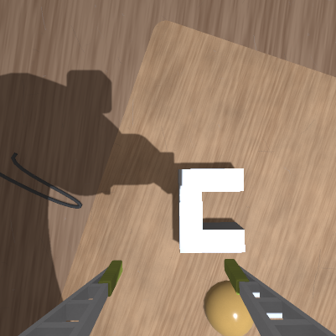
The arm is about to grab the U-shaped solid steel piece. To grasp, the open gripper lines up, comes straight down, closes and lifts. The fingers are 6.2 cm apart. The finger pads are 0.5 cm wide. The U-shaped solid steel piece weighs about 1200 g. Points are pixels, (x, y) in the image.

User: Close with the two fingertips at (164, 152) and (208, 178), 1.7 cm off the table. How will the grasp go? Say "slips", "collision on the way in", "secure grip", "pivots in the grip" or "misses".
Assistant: collision on the way in
